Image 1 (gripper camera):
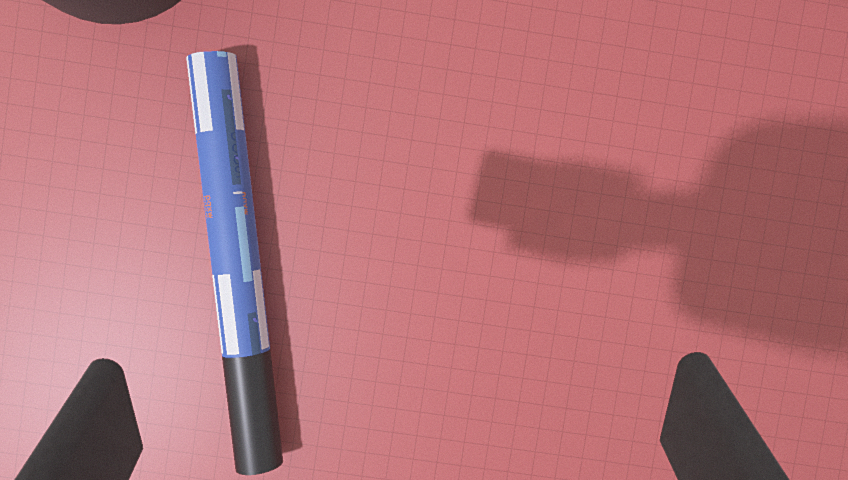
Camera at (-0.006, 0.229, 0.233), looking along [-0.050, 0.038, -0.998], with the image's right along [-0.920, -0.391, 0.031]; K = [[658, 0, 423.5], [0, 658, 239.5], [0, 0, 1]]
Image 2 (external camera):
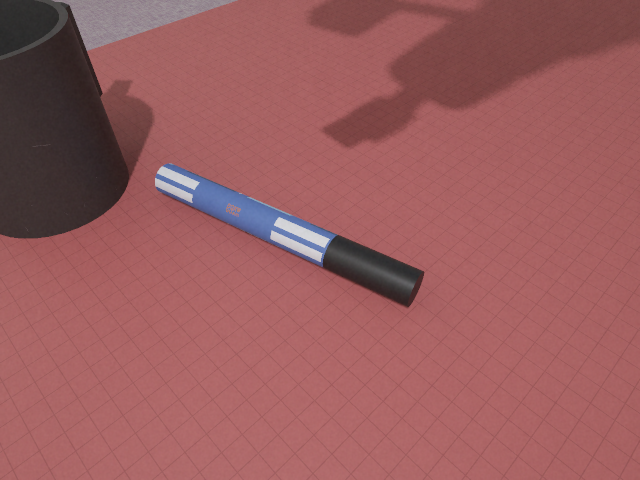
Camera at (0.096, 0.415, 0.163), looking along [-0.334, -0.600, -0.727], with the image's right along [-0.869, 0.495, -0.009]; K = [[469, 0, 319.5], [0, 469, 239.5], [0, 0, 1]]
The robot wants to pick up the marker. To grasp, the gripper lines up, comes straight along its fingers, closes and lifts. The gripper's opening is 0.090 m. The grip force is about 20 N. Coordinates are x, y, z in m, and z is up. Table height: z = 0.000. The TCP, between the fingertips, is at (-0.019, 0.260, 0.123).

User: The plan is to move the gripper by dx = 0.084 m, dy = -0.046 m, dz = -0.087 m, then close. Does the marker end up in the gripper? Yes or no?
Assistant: No
